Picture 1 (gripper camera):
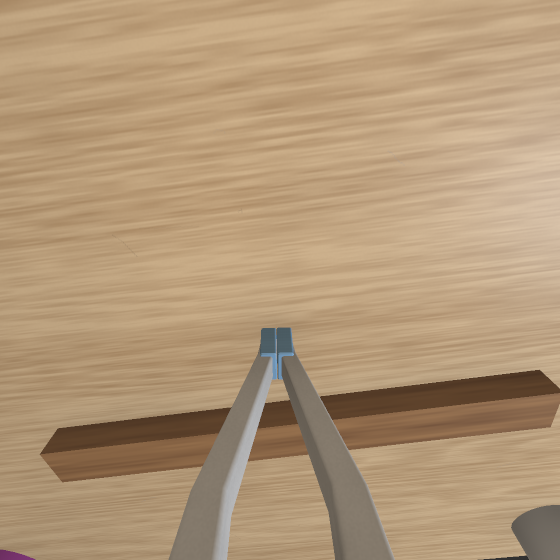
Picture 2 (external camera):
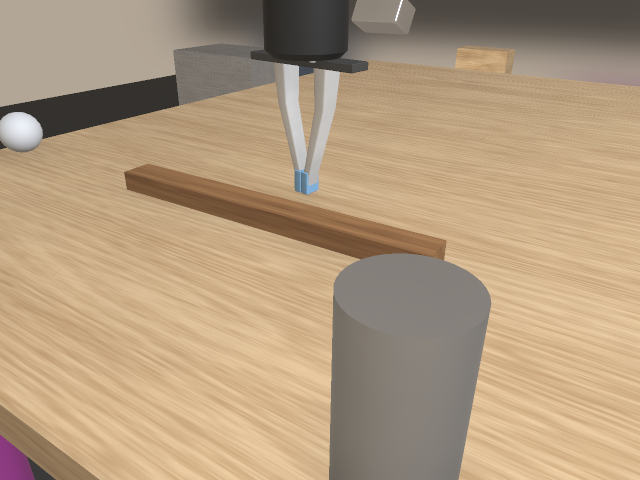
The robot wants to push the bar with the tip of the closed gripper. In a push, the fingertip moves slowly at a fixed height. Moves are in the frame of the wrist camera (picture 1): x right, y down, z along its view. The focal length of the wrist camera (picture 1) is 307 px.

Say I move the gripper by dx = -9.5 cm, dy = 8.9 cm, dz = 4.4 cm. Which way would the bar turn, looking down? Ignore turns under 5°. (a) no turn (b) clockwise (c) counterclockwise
c
